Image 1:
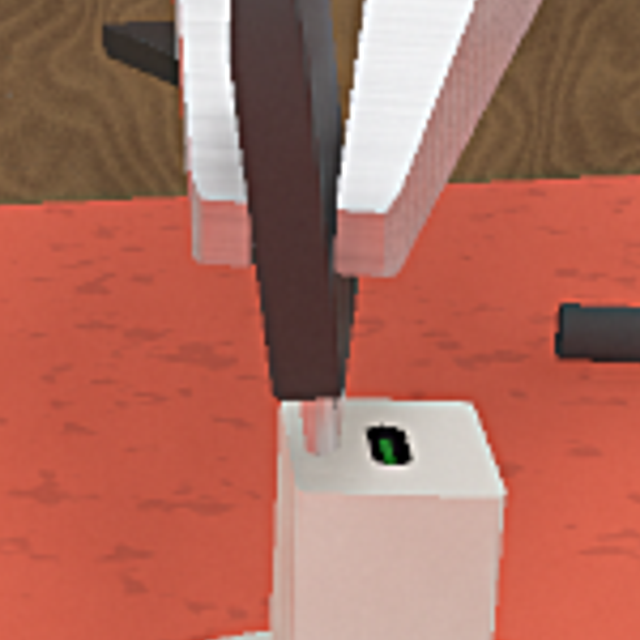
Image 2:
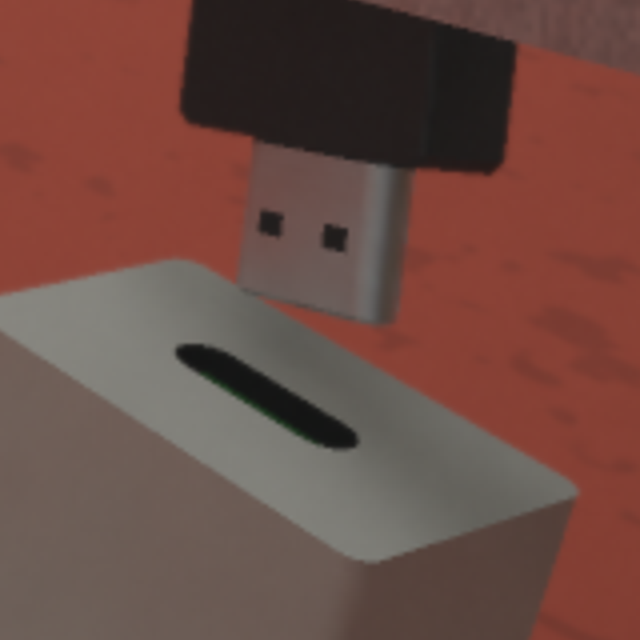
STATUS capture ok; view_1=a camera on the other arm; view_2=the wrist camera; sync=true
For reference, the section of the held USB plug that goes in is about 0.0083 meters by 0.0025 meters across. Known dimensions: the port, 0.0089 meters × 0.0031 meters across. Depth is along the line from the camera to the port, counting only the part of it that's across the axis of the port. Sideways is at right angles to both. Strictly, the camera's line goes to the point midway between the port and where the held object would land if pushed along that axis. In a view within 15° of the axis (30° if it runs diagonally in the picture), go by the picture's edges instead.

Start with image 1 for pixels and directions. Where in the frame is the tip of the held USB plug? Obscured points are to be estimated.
(325, 424)

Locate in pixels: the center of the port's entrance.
(389, 445)

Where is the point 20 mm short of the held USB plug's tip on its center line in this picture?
(299, 189)

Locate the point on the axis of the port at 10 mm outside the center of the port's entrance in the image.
(397, 316)

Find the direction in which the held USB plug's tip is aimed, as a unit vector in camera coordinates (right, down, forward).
[0.09, 0.72, 0.69]

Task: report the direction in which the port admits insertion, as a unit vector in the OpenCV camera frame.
[-0.05, 0.89, 0.45]

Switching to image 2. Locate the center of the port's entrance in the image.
(264, 395)

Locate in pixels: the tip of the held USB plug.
(314, 308)

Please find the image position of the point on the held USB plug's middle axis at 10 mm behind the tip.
(341, 80)

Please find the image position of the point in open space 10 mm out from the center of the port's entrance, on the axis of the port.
(326, 182)

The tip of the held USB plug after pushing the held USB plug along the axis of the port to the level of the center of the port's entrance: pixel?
(300, 353)

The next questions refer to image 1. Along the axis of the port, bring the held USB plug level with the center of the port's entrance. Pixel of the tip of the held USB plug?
(324, 452)

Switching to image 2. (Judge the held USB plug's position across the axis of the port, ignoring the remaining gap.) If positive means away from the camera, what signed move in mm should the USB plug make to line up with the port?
-5.4 mm

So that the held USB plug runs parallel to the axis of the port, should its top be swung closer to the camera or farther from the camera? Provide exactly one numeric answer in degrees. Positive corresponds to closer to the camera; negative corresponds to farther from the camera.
+17

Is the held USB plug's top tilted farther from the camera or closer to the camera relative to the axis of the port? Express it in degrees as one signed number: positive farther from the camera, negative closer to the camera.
+17

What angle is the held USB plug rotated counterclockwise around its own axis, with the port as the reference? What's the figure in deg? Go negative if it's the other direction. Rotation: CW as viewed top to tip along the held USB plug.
-9

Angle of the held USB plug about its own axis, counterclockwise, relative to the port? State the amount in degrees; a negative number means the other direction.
-9

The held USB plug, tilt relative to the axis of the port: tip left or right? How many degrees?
9° right

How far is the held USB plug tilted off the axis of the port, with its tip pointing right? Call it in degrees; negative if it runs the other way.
+9

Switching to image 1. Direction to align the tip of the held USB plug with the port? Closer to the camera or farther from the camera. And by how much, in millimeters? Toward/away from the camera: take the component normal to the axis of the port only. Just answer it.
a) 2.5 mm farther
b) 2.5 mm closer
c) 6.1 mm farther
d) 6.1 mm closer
a

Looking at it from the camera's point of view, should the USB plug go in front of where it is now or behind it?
behind

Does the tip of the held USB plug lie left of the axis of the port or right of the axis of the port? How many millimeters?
4.8 mm left

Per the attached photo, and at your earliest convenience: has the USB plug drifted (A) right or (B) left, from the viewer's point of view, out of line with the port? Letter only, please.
B
